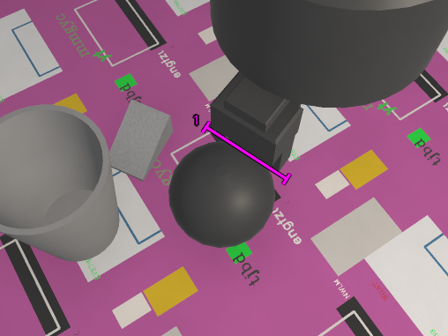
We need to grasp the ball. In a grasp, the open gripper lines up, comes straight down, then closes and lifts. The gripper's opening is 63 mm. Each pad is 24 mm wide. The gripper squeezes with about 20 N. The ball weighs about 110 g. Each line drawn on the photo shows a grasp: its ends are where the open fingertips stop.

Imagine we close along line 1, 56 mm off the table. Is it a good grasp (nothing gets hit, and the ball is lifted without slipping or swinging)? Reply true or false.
false
